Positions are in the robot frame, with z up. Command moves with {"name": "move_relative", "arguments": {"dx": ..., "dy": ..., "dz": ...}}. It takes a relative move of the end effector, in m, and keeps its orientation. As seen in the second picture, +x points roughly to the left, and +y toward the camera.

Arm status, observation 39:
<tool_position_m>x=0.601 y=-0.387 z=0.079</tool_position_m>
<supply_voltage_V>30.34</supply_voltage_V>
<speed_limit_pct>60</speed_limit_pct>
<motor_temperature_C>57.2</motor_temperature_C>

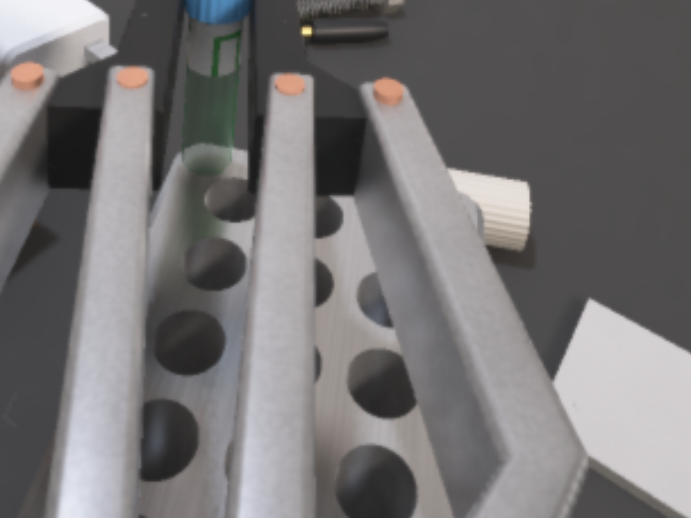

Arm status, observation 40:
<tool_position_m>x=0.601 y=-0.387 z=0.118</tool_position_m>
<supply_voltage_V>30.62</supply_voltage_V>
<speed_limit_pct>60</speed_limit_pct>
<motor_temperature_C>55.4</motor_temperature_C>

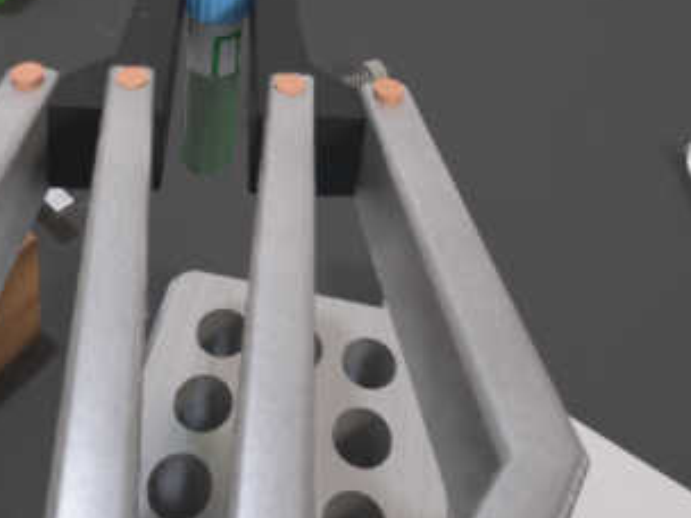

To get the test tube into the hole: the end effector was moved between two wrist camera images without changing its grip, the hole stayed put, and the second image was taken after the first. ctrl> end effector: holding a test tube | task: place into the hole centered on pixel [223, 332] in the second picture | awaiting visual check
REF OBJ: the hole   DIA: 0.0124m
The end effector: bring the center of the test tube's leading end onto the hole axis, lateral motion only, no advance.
{"name": "move_relative", "arguments": {"dx": -0.007, "dy": 0.008, "dz": 0.000}}
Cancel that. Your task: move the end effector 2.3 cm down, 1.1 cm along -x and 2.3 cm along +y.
{"name": "move_relative", "arguments": {"dx": -0.011, "dy": 0.023, "dz": -0.023}}
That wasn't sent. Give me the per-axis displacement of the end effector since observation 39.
x=0.000 y=0.000 z=0.039
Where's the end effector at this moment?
x=0.601 y=-0.387 z=0.118
